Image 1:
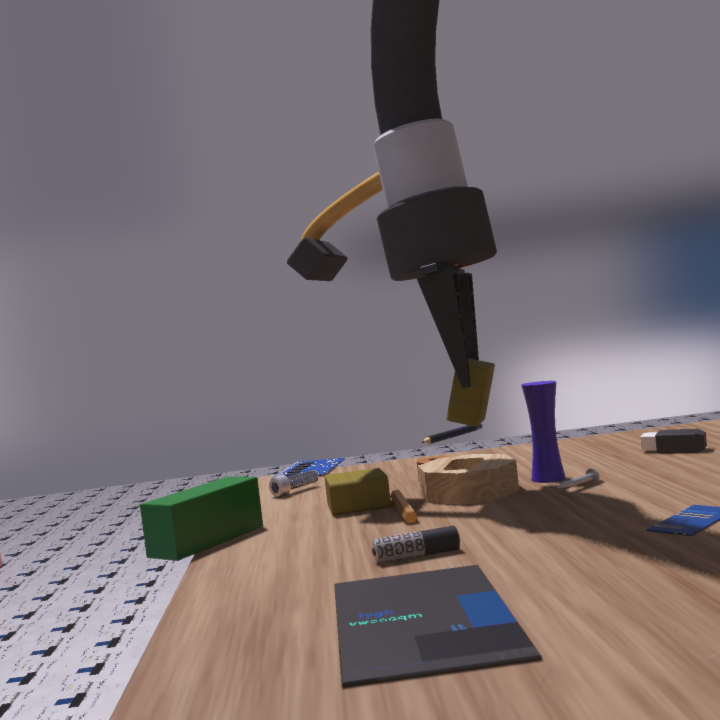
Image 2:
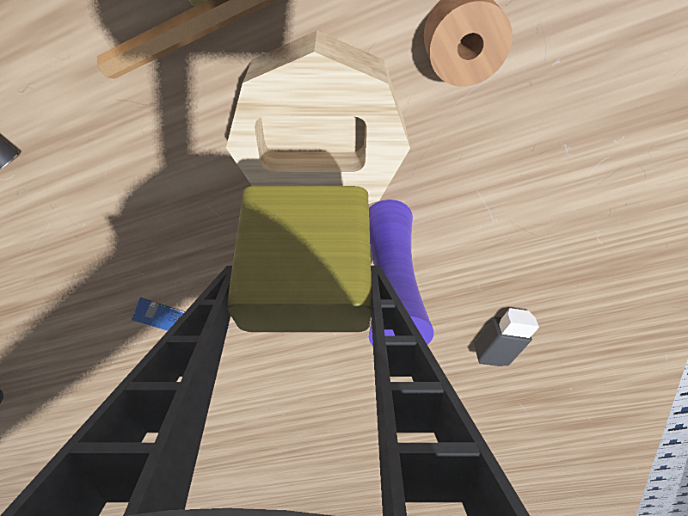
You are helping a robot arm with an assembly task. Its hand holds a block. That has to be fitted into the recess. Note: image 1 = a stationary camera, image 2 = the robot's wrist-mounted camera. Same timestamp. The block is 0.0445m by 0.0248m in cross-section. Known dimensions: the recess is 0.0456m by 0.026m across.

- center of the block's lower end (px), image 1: (465, 419)
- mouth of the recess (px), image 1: (464, 463)
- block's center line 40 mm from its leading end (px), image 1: (475, 368)
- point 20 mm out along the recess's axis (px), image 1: (461, 438)
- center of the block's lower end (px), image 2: (307, 206)
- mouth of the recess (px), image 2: (311, 145)
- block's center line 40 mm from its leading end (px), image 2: (302, 306)
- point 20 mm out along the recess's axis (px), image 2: (309, 172)
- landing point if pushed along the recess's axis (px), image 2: (312, 156)
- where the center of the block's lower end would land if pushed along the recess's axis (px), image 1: (470, 463)
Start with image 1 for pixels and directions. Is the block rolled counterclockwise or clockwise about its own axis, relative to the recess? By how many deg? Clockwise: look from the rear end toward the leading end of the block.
0°
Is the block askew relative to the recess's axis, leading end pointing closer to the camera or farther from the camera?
farther
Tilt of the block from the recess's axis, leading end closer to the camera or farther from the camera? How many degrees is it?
farther, 3°
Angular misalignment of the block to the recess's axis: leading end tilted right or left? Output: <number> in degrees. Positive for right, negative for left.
-16
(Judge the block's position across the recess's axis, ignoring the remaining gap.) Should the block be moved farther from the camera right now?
Yes
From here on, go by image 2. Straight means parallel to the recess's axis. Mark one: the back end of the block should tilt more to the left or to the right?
left
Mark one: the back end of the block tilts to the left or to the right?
right
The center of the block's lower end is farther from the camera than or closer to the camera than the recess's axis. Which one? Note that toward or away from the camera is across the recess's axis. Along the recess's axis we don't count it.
farther
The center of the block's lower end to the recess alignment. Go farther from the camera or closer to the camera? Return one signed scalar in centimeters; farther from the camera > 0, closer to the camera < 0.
-0.51
